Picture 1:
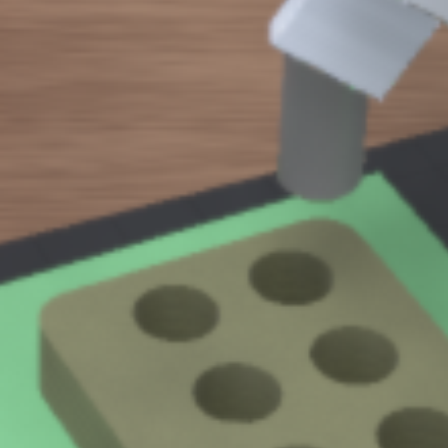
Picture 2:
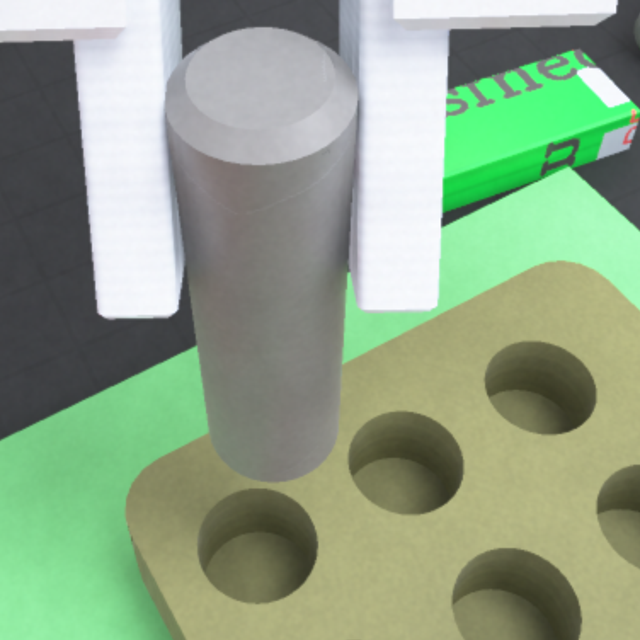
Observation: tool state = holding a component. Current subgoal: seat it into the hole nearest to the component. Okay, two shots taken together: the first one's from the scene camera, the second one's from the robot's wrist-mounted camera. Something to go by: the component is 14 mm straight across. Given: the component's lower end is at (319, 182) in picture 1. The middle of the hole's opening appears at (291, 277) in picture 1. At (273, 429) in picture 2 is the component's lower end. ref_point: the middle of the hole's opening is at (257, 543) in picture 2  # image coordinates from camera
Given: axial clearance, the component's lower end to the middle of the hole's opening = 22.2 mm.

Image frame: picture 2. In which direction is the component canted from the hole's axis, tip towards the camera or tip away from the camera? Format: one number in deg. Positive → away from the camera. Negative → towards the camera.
1.4
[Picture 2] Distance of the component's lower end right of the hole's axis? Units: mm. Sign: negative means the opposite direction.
2.3
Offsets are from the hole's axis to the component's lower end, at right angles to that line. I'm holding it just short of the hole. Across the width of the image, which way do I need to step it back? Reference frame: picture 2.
To the left.
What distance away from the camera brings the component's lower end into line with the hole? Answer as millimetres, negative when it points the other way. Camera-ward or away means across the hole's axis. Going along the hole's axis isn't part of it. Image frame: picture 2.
-3.0
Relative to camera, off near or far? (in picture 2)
Far
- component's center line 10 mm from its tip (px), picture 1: (322, 132)
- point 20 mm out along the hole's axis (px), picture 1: (299, 183)
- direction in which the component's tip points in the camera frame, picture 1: [0.01, 0.66, 0.75]
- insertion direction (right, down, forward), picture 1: [-0.01, 0.65, 0.76]
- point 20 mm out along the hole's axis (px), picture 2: (253, 465)
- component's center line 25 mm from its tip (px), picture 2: (268, 295)
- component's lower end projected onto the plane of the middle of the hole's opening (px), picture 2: (275, 520)
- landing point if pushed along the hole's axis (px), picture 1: (308, 287)
